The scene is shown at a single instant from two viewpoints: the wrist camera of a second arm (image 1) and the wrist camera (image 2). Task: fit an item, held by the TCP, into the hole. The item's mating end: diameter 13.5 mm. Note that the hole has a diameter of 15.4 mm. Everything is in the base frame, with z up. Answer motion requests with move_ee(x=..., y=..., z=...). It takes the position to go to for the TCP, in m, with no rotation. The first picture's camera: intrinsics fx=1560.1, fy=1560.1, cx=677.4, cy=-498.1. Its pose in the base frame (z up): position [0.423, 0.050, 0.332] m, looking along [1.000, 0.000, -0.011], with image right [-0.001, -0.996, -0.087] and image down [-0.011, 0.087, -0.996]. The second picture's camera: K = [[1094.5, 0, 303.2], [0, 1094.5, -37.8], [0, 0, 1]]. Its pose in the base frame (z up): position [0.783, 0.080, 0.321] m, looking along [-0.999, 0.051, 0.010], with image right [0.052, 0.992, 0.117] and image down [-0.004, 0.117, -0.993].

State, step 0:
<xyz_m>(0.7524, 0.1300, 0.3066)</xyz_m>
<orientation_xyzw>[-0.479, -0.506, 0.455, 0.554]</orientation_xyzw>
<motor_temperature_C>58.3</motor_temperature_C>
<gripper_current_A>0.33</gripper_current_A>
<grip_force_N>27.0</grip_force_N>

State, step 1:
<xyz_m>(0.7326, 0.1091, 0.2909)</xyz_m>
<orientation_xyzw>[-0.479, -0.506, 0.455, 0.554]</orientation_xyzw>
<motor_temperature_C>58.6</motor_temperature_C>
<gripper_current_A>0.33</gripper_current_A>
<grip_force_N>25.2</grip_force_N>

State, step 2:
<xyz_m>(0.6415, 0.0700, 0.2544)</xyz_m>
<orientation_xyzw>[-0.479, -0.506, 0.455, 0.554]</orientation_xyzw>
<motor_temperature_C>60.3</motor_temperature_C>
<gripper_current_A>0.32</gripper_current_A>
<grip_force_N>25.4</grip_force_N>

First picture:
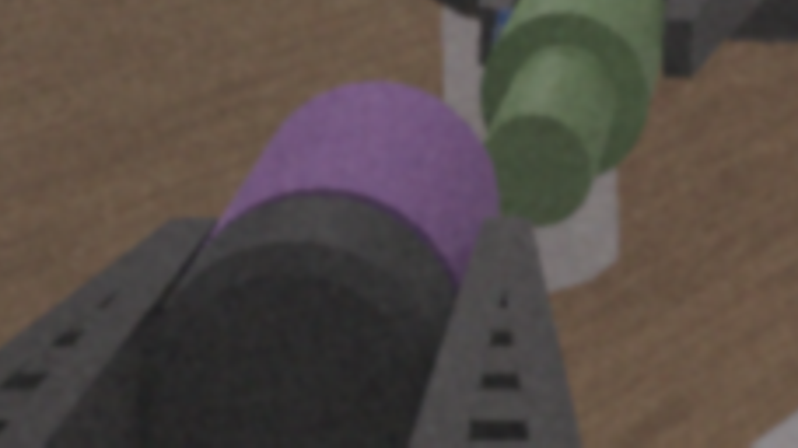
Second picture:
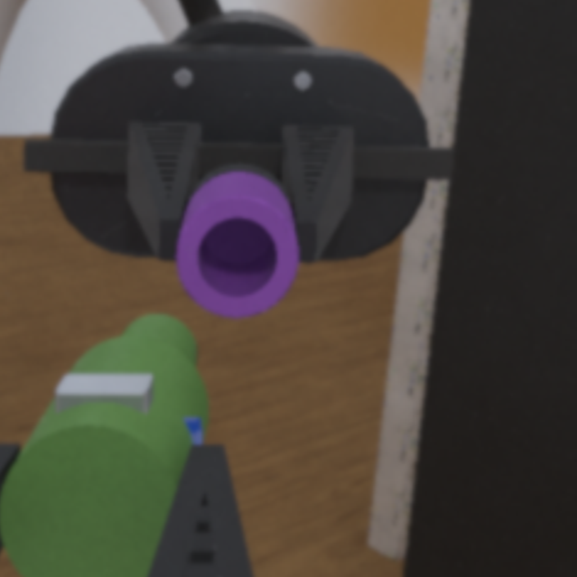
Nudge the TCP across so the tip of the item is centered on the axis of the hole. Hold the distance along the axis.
move_ee(x=0.6416, y=0.0819, z=0.2641)
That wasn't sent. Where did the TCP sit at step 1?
(0.7326, 0.1091, 0.2909)
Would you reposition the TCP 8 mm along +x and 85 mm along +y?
move_ee(x=0.6495, y=0.1550, z=0.2544)
